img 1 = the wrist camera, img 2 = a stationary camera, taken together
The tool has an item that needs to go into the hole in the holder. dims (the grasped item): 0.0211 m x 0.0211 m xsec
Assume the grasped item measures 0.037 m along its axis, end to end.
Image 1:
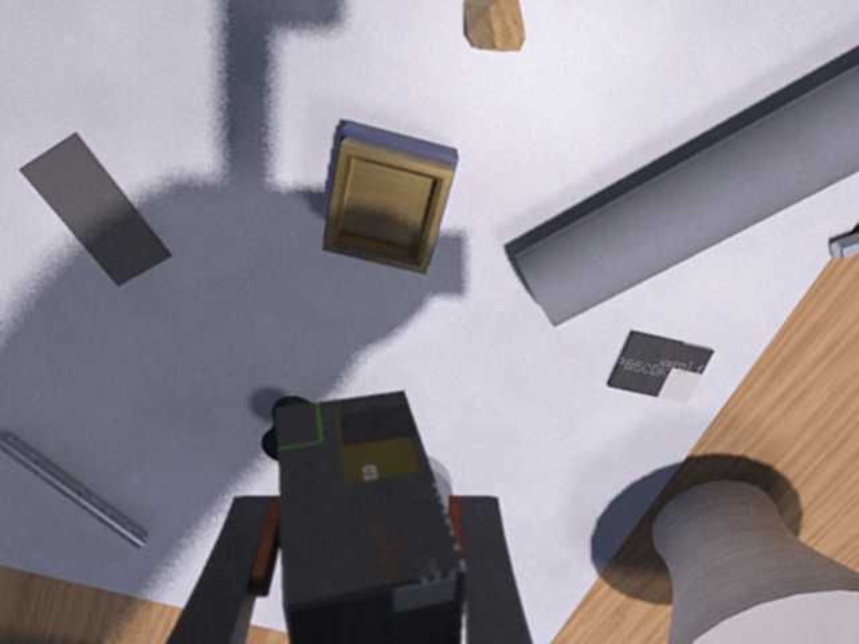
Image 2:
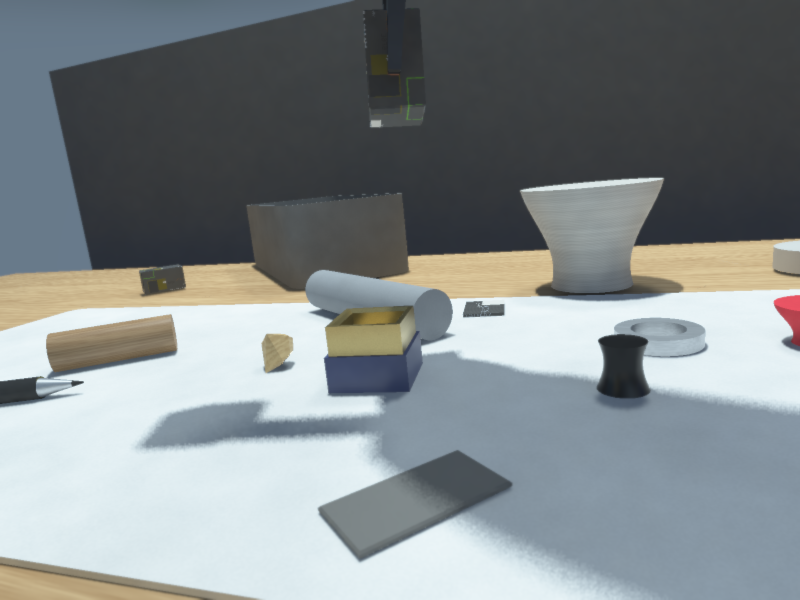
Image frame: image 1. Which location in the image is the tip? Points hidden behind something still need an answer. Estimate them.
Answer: (345, 444)
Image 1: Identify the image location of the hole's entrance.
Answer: (385, 212)
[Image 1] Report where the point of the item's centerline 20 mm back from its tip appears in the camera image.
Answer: (361, 534)
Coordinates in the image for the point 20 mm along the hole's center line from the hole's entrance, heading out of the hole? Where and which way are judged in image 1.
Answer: (380, 236)
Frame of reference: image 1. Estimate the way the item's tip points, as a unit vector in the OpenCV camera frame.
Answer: [-0.24, -0.48, 0.84]
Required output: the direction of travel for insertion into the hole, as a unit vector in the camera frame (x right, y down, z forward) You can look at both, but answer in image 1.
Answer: [0.00, -0.46, 0.89]
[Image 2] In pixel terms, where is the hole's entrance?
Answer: (371, 315)
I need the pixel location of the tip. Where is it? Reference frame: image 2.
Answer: (396, 117)
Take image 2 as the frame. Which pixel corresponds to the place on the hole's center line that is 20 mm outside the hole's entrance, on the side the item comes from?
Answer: (366, 268)
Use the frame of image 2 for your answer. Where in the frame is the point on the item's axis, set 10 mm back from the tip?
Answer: (395, 92)
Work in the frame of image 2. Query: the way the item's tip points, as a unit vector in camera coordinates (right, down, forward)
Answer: [0.06, 1.00, -0.03]
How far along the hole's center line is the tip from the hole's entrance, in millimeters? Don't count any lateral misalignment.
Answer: 77.9 mm
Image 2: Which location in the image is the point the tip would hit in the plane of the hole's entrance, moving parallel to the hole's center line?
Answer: (414, 312)
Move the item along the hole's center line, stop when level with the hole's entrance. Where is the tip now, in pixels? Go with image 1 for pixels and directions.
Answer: (380, 273)
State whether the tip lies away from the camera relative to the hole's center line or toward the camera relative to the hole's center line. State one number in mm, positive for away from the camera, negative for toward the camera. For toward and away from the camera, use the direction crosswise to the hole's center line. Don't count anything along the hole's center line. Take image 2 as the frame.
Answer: -1.9
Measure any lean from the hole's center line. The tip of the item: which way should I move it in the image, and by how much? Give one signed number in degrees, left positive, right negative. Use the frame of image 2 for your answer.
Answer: -2°
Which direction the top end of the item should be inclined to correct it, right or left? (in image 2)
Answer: It should be inclined to the left.
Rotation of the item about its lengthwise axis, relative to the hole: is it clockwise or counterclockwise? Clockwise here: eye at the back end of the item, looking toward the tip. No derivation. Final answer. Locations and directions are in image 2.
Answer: counterclockwise
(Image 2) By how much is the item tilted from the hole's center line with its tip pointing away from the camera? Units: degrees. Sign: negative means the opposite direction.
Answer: -14
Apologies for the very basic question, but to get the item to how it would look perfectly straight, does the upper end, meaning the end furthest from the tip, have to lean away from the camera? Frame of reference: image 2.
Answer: No
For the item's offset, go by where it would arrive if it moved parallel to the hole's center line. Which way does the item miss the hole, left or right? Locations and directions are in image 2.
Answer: right
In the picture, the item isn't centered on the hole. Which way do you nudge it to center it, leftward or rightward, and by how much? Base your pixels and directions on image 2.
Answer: Leftward, 18.3 mm
